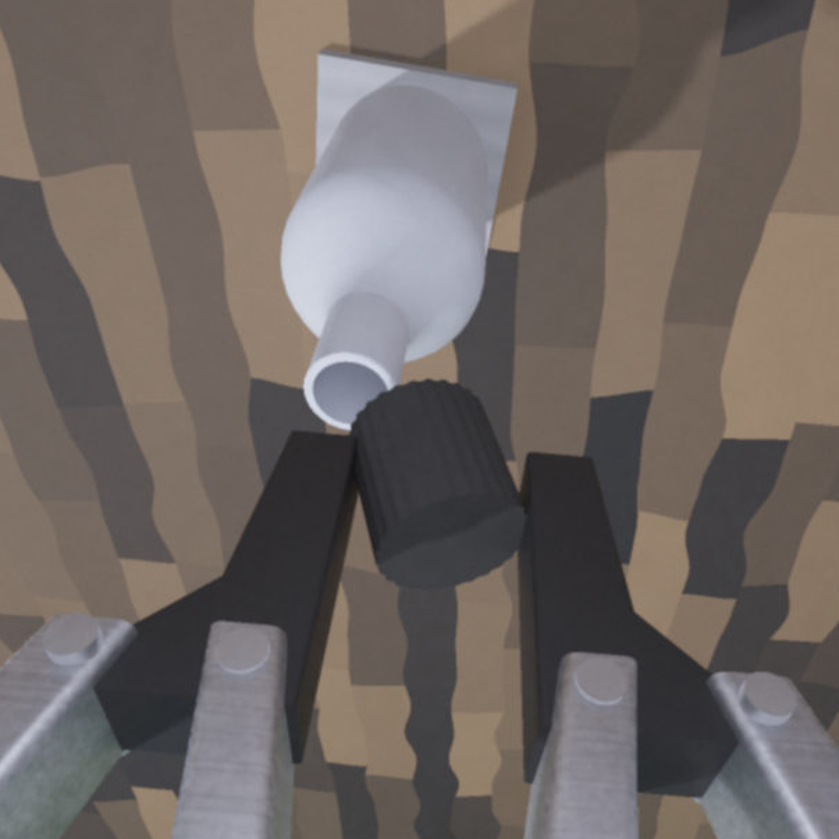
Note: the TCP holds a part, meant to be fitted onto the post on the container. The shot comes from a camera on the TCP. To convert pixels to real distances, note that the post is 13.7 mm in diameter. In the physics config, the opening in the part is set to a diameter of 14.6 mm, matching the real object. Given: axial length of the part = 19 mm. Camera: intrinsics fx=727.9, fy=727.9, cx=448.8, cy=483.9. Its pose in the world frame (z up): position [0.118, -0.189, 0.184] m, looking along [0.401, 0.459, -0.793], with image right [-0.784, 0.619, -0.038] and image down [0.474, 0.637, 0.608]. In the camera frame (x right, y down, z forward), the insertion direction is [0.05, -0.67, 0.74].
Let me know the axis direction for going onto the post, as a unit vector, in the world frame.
[-0.06, -0.05, -1.00]
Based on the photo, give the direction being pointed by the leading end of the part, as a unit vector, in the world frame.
[0.09, -0.35, -0.93]
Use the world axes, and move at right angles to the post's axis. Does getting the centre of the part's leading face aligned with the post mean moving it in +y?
No
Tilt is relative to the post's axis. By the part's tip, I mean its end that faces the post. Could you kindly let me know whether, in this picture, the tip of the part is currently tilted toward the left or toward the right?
The tip is tilted toward the left.
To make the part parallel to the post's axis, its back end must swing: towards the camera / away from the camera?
Towards
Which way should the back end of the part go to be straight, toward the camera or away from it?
Toward the camera, by 4.8°.
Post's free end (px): (350, 394)
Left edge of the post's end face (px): (304, 384)
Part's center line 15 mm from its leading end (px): (444, 517)
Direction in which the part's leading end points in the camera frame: [-0.25, -0.75, 0.61]
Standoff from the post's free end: 0.0083 m
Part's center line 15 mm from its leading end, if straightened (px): (407, 508)
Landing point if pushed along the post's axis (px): (422, 397)
